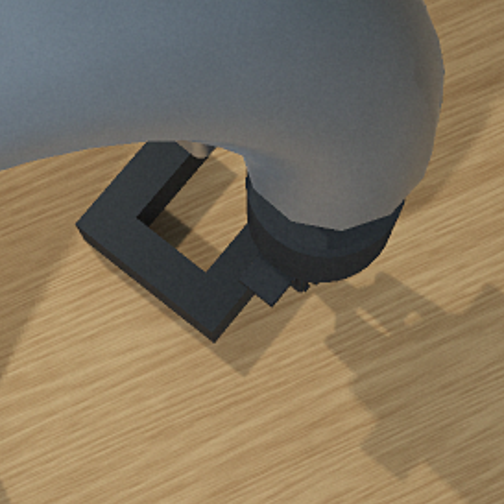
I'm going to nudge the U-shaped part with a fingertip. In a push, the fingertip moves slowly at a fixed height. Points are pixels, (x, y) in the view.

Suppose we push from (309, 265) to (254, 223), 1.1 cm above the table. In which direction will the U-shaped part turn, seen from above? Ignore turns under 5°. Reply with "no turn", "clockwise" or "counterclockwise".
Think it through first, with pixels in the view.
In the view, it goes mostly left.
The center of mass is at (186, 236).
The push's line passes above the center of mass.
Pushing left, above the center of mass, turns it counterclockwise.
Answer: counterclockwise
